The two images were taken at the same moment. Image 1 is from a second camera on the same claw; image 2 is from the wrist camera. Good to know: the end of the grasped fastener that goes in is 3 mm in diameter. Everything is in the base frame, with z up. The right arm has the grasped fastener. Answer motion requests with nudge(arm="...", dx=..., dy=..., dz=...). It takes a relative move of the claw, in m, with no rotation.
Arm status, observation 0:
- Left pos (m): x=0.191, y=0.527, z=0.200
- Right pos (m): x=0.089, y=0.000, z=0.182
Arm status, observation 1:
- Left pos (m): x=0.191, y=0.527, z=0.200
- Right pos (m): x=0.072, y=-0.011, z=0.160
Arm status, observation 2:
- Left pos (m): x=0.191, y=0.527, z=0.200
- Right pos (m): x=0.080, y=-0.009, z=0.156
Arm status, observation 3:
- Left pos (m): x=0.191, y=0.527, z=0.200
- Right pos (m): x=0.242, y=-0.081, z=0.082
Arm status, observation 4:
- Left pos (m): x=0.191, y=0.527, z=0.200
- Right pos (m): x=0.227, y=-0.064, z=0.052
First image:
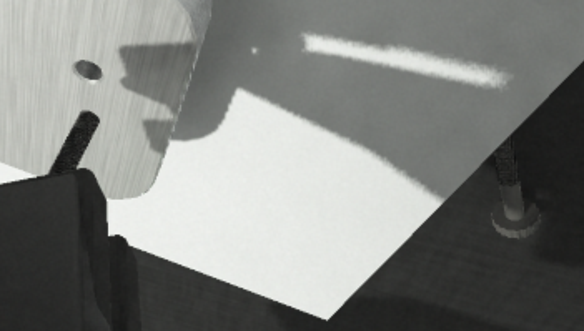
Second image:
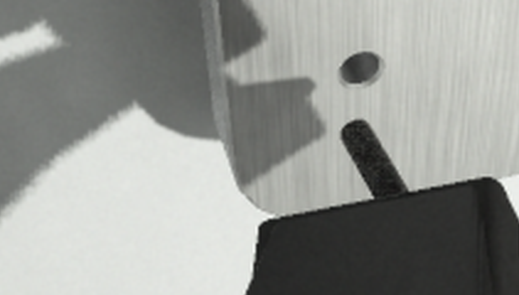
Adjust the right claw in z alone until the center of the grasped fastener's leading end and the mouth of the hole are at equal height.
nudge(arm="right", dx=0.000, dy=0.000, dz=-0.007)
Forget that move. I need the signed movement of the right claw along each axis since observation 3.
x=-0.015, y=0.017, z=-0.030
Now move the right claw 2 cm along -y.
nudge(arm="right", dx=0.000, dy=-0.020, dz=0.000)
